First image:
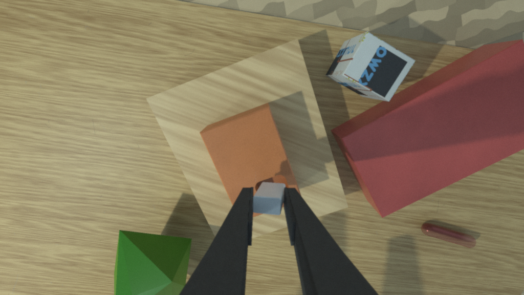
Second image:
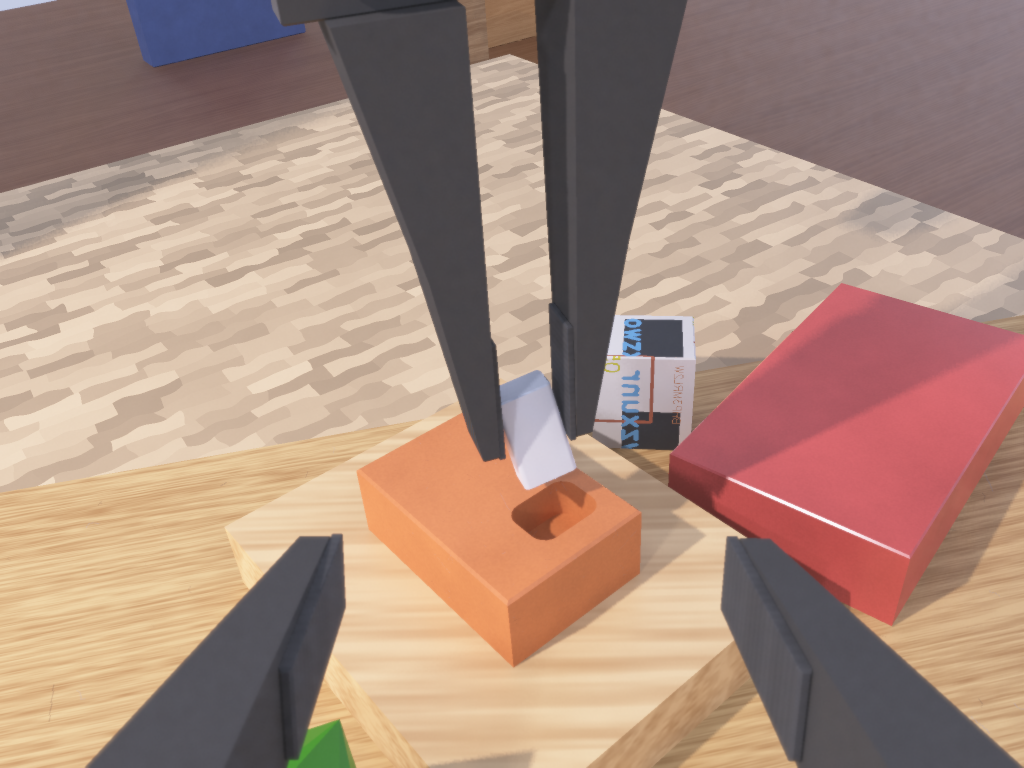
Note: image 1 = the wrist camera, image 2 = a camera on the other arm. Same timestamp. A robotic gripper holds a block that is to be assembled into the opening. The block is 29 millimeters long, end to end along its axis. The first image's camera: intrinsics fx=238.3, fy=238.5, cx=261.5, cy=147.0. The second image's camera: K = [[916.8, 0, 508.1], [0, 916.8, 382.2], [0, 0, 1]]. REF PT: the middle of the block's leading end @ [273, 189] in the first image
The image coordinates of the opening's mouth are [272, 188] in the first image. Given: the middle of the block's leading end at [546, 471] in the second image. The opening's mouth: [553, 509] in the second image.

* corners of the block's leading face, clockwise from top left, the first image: [262, 182], [284, 184], [284, 197], [262, 195]
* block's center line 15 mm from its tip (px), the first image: [270, 197]
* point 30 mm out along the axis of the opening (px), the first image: [275, 211]
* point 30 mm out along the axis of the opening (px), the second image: [549, 426]
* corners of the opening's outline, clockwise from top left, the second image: [503, 514], [563, 476], [603, 505], [543, 545]
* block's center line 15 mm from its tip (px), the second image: [532, 428]
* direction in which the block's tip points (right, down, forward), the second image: [0.28, 0.82, 0.49]
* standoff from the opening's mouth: 10.6 mm
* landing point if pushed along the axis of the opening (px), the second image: [548, 499]
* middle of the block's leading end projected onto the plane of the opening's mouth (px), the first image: [272, 183]

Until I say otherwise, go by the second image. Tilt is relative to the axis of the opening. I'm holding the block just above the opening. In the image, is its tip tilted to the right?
Yes

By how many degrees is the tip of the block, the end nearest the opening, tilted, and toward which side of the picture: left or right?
13° to the right

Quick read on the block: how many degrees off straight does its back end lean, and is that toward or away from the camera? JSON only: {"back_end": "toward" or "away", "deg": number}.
{"back_end": "away", "deg": 5}

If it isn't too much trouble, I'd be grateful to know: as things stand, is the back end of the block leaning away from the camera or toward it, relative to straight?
Away

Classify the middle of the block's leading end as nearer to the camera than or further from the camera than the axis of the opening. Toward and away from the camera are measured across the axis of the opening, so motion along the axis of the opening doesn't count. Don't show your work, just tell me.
further

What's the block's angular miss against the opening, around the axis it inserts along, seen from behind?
21 degrees clockwise

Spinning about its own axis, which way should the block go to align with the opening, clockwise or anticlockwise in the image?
It should go anticlockwise.

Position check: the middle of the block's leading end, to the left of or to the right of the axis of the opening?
left

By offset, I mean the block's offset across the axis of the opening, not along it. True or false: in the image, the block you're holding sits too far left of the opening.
True

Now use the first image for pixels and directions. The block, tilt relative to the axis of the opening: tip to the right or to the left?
right
